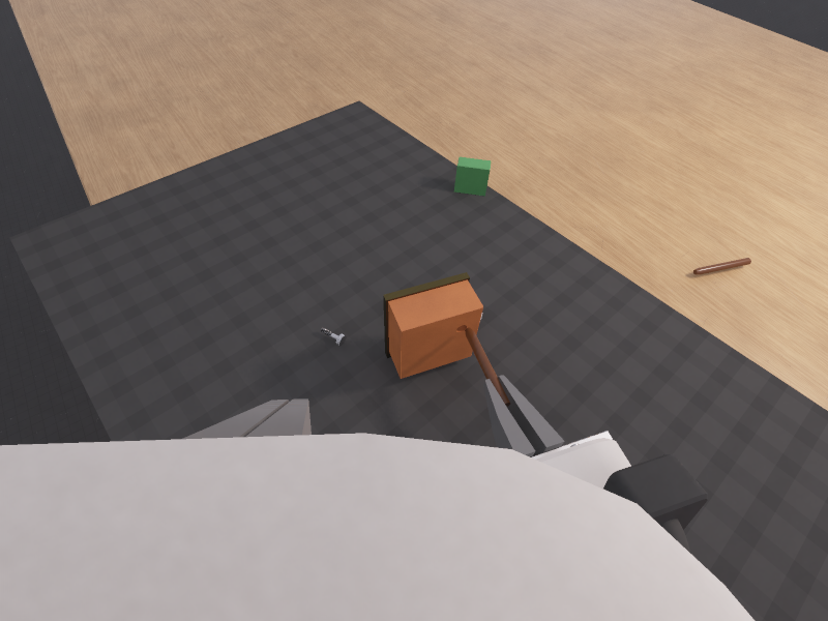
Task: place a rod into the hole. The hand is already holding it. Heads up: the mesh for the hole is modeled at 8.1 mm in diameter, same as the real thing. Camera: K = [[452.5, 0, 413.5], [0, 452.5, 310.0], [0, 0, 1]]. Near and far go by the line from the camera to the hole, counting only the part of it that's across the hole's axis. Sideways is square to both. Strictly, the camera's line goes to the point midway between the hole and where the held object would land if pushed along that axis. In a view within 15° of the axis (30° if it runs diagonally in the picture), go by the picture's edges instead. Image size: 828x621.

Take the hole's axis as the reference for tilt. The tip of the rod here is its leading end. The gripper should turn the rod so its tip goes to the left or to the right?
So the tip goes to the left.
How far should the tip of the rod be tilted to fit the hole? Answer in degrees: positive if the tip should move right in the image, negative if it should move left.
-2°
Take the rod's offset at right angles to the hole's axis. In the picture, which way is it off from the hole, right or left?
right
